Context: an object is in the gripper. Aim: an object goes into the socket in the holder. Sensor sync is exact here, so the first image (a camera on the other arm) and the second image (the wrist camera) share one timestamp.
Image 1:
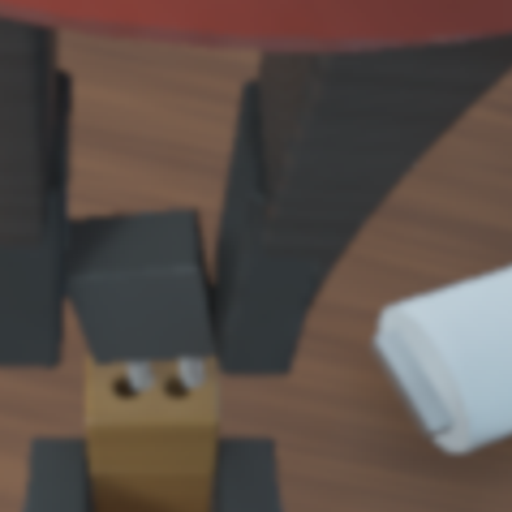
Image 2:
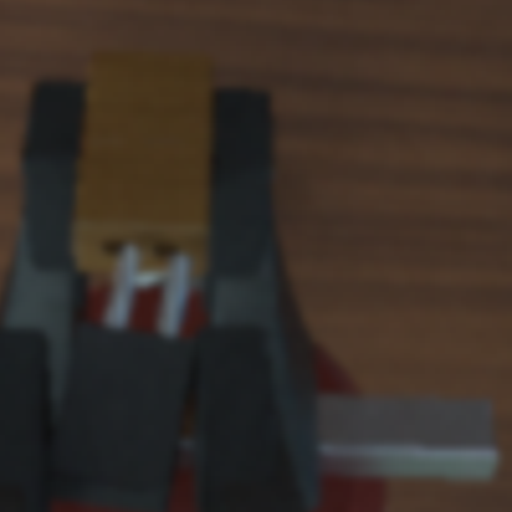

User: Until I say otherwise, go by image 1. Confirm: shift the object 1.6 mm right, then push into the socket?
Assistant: No. That move goes the wrong way. Swing the object's tail end 7.6° right and 5.5° farther from the camera, pivoting on its leading end. Shift the object 1.6 mm left. Then slide it straight in.
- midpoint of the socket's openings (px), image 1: [152, 385]
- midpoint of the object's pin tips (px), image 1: [168, 379]
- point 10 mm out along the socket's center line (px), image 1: [152, 330]
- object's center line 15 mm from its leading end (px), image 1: [148, 307]
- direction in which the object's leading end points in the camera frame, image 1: [0.10, 0.48, 0.87]
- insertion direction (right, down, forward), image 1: [-0.03, 0.56, 0.83]
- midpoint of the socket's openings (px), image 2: [140, 252]
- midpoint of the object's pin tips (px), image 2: [156, 256]
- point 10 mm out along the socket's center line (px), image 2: [135, 335]
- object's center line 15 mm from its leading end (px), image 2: [128, 390]
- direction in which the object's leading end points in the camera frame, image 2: [0.16, -0.82, 0.54]
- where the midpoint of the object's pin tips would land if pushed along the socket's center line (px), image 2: [157, 250]
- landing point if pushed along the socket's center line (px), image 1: [168, 383]
